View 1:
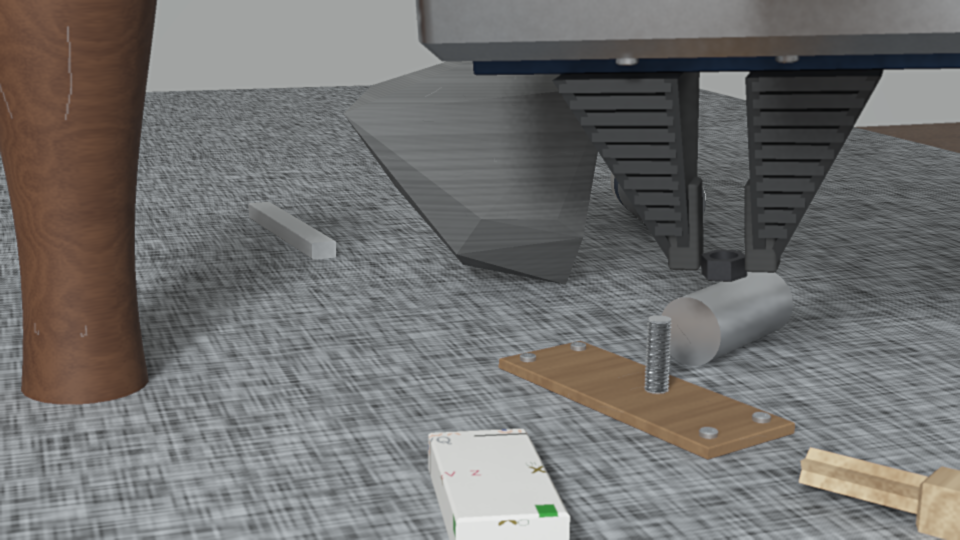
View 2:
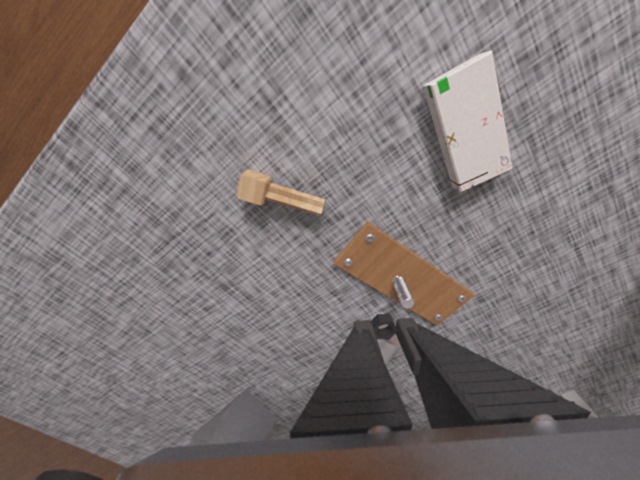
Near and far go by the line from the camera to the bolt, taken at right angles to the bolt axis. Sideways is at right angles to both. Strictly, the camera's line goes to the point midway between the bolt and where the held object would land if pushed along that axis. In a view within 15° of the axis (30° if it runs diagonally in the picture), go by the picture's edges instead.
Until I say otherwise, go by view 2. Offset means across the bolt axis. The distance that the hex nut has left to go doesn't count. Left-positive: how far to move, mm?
-14 mm
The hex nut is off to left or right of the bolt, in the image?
Left
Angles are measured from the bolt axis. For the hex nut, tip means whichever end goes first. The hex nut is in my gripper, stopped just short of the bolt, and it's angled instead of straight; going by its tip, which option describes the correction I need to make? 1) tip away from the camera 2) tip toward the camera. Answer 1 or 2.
2
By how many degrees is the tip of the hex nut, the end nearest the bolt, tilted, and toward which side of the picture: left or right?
4.4° to the left
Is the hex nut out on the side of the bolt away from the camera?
No
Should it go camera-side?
No.
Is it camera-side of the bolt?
Yes.
